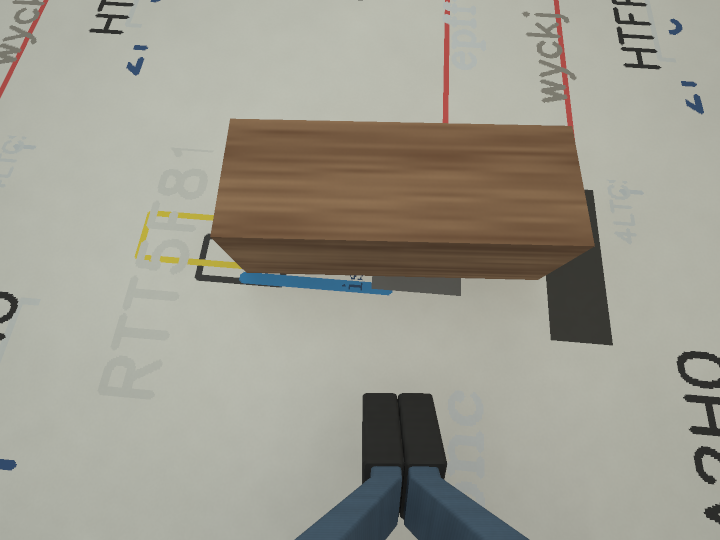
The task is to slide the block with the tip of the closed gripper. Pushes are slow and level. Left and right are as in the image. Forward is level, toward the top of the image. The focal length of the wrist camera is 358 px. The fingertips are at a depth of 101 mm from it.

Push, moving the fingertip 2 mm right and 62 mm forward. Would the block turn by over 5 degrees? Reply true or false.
false
